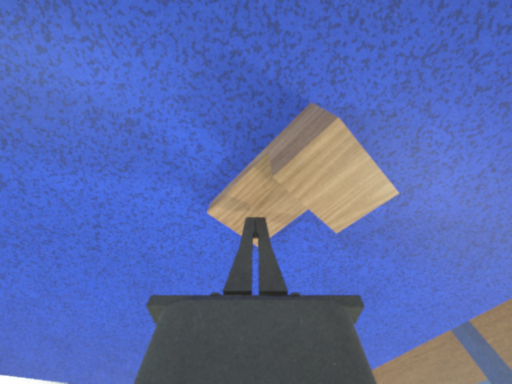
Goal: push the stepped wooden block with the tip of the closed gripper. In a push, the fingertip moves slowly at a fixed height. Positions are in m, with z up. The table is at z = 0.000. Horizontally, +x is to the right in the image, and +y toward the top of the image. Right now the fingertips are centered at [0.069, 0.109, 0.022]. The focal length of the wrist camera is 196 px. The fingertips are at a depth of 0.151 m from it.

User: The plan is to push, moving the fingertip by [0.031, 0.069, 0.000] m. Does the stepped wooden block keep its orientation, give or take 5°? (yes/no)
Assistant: no

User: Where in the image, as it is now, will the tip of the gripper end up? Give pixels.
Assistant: [307, 127]

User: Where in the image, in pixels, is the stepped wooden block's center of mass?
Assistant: [300, 179]

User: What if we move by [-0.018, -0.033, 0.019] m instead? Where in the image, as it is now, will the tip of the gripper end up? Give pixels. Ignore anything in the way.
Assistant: [231, 268]

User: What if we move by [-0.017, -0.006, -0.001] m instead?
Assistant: [234, 224]

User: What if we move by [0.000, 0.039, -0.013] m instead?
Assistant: [255, 166]

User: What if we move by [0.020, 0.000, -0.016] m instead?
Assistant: [278, 207]

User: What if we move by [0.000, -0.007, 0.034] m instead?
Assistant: [255, 261]

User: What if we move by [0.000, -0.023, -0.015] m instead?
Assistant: [255, 228]
